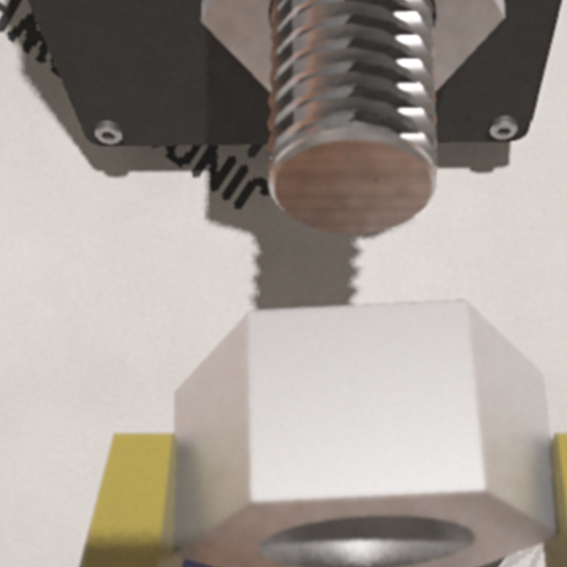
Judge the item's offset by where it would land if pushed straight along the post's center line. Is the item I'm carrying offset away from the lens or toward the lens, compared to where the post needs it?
It's offset toward the lens.
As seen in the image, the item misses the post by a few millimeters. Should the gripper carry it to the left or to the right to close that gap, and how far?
To the left, 0.6 mm
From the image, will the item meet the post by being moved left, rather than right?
Yes
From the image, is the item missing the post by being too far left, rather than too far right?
No
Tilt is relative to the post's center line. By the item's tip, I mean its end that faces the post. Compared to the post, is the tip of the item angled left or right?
Left.
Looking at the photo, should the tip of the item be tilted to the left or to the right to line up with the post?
To the right.
